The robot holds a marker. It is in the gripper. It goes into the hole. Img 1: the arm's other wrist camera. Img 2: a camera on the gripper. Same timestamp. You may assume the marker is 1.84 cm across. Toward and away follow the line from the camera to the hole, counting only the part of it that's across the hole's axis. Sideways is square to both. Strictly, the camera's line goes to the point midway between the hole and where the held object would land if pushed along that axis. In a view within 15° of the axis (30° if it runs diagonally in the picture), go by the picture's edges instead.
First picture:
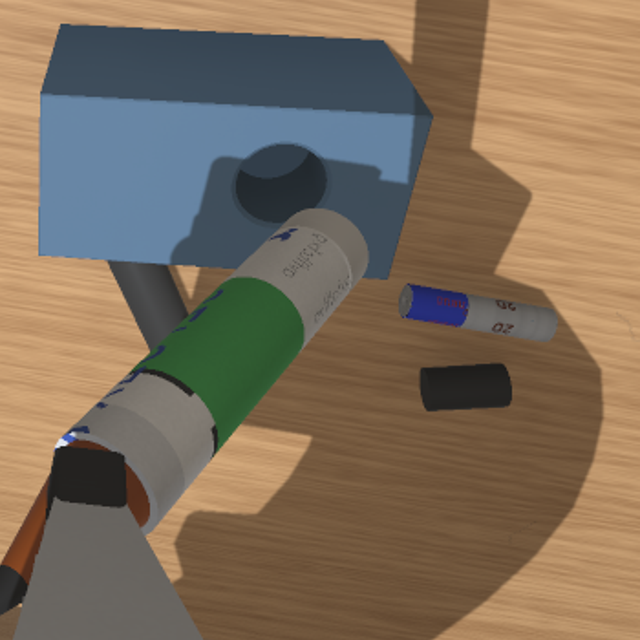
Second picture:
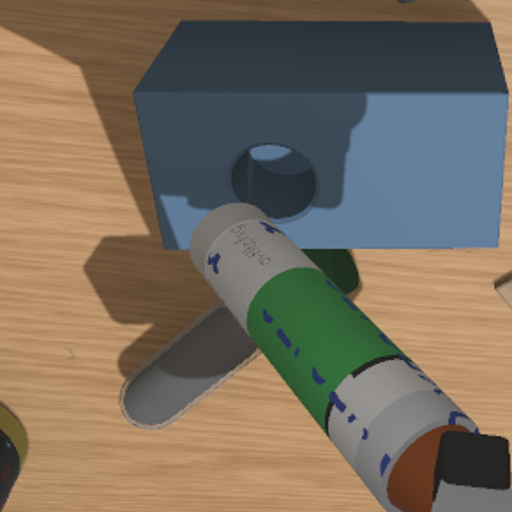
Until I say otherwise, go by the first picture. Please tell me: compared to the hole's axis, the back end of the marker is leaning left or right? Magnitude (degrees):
left, 30°
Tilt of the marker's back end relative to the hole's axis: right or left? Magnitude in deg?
left, 30°
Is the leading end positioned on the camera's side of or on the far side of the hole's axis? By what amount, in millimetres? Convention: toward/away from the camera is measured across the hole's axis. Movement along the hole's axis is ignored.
far side, 2.7 mm
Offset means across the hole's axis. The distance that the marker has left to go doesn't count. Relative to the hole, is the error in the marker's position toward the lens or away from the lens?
Away from the lens
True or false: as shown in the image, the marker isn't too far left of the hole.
True
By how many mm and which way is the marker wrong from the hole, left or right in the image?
5.4 mm right
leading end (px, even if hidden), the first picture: (325,247)
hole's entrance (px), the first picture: (281,186)
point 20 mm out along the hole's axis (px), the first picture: (293,232)
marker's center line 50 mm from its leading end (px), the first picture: (202,379)
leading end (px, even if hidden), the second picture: (229,239)
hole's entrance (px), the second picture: (273,184)
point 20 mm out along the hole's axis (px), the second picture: (261,229)
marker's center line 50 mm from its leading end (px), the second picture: (341,365)
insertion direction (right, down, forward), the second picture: [-0.04, -0.56, 0.83]
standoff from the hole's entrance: 24.5 mm
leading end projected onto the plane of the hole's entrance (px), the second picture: (247,183)
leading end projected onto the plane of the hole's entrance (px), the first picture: (307,189)
